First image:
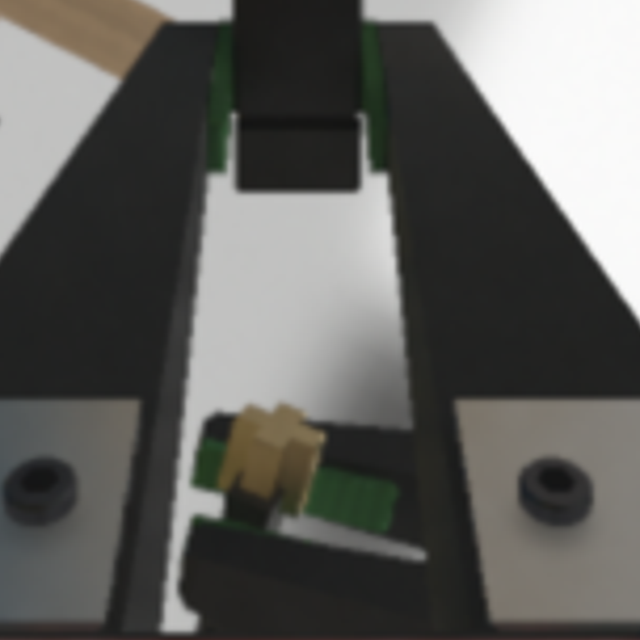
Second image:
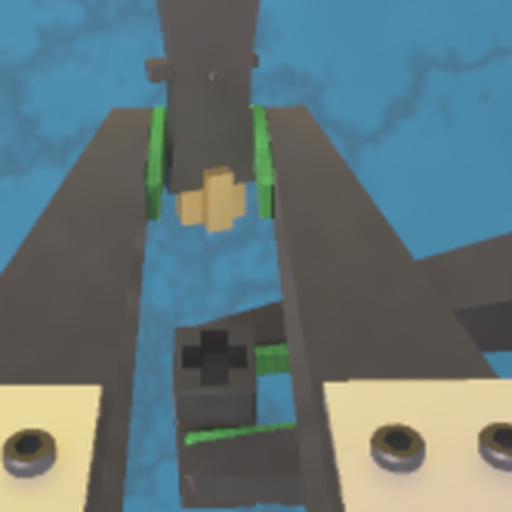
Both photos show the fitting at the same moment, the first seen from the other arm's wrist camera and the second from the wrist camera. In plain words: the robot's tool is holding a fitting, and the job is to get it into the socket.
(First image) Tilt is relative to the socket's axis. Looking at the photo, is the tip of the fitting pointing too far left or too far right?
It's pointing too far right.

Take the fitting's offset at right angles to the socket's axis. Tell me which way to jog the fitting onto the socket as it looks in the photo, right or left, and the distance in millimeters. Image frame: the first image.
Right, 1.9 millimeters

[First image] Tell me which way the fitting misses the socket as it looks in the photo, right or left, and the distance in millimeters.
Left, 1.9 millimeters

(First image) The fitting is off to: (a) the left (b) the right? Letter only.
a
